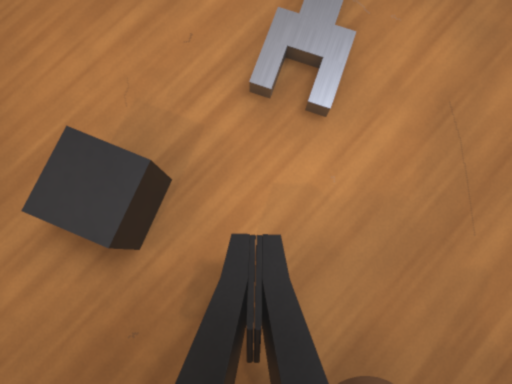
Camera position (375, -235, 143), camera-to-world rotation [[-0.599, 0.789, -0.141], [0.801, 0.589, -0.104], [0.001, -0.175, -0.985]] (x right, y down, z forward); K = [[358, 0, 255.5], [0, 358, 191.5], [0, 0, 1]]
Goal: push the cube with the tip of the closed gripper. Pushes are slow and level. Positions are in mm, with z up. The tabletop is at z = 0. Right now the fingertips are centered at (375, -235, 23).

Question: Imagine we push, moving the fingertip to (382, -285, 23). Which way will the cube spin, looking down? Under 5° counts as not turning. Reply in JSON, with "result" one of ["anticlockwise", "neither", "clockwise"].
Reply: {"result": "anticlockwise"}

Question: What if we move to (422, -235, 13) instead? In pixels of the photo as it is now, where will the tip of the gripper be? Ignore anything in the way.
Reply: (171, 369)
